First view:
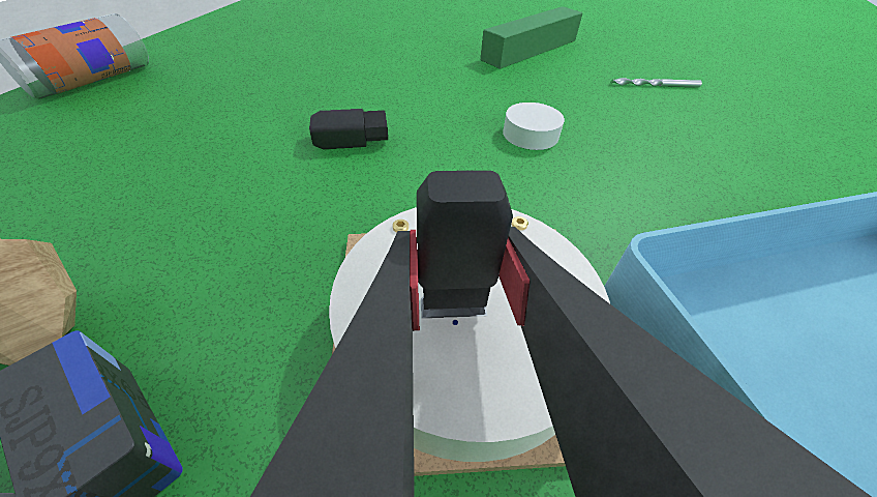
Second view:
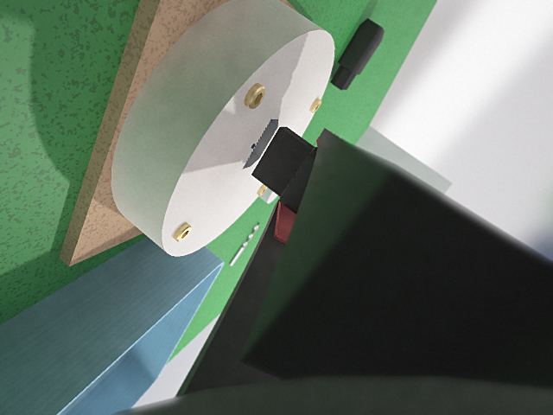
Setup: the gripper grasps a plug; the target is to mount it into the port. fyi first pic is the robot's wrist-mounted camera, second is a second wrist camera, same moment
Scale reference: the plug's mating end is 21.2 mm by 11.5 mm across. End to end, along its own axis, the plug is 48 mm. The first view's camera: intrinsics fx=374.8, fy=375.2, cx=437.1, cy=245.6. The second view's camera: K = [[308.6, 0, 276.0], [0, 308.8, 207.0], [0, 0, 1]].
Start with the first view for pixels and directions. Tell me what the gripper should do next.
It's lined up and straight, so slide it straight in.
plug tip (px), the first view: (453, 294)
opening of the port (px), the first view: (452, 301)
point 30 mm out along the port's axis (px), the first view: (459, 243)
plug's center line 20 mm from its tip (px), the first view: (457, 257)
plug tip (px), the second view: (270, 150)
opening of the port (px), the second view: (262, 143)
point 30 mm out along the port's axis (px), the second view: (325, 190)
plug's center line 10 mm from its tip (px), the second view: (291, 165)
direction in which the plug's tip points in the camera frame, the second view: [-0.78, -0.61, 0.13]
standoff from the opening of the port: 4.0 mm
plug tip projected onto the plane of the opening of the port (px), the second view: (262, 144)
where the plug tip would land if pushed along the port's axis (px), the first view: (453, 301)
